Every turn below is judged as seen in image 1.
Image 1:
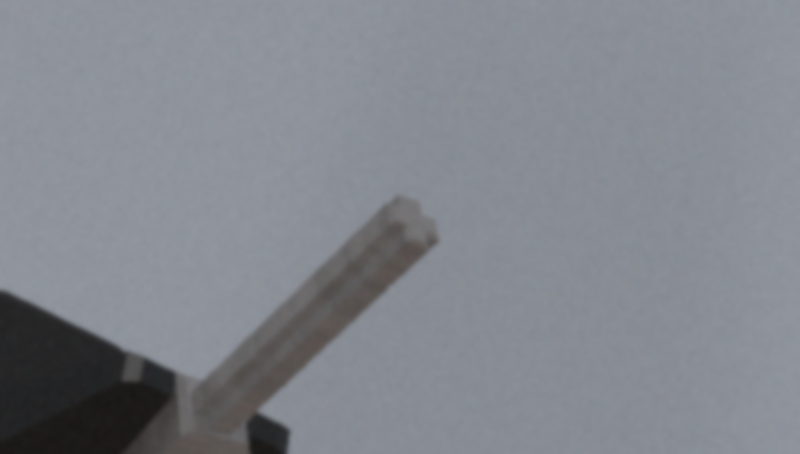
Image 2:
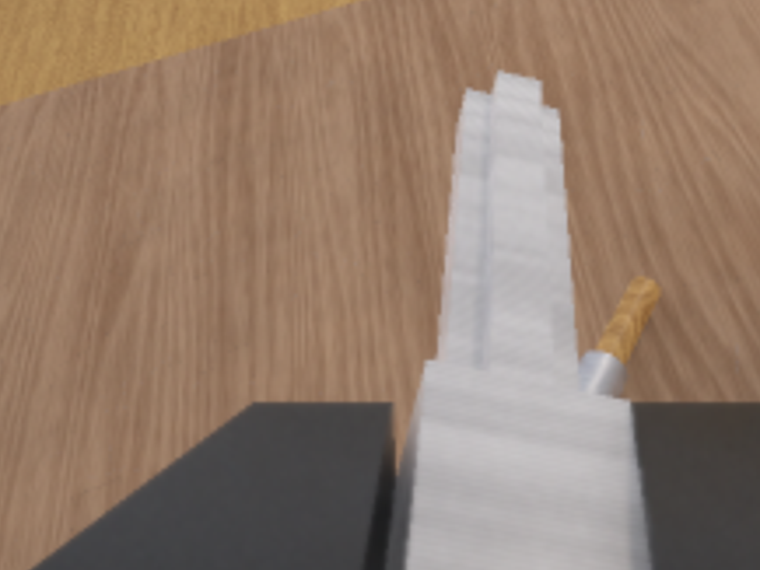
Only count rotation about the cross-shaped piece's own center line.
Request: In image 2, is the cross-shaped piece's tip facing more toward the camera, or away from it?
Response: Away

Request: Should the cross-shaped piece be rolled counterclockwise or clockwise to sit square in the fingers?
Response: Clockwise
